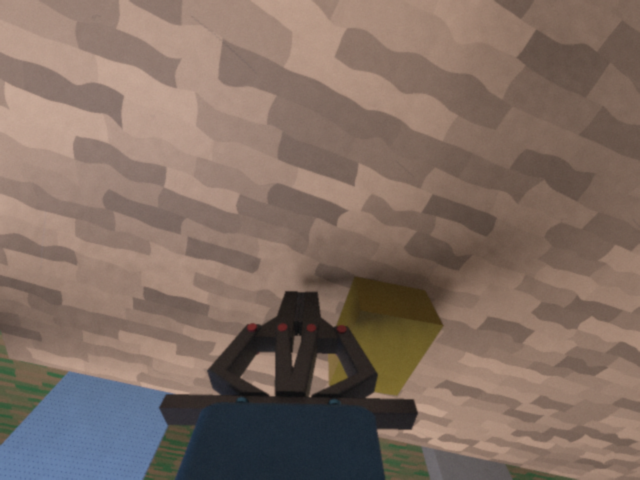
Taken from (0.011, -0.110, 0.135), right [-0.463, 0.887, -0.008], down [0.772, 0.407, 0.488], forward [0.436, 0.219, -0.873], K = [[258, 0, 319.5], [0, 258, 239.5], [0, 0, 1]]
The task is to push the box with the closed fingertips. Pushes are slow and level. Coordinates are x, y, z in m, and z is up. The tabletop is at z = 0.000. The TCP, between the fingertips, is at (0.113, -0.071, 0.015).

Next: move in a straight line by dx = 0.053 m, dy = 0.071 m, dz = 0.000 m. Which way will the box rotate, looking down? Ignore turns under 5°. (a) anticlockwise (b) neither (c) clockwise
a
